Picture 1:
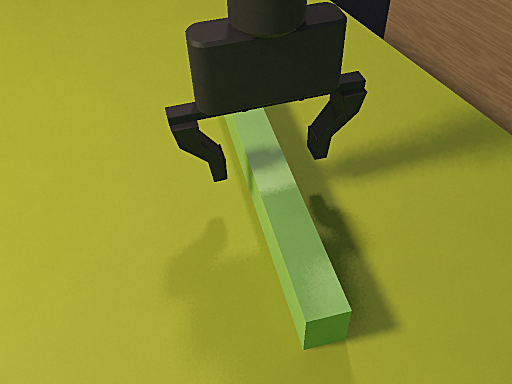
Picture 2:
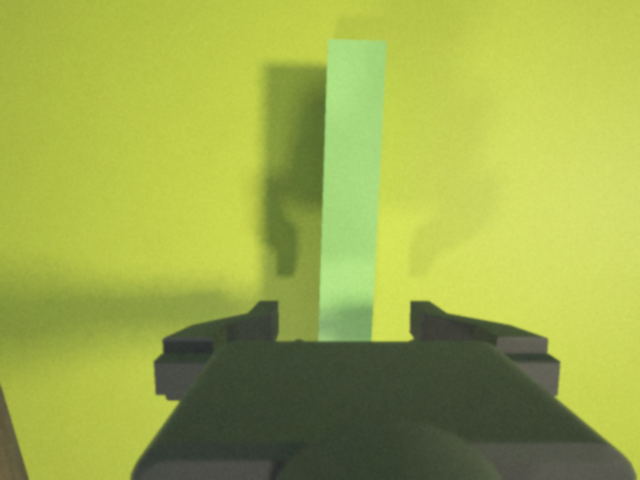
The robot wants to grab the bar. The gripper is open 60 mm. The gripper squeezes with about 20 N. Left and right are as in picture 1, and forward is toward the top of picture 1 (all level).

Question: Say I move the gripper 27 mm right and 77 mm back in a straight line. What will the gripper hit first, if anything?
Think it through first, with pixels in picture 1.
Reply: Path of the gripper's tip: (268, 162) to (318, 255)
Height above the table: 30 mm to 30 mm
Nothing is in the way.
Answer: Nothing
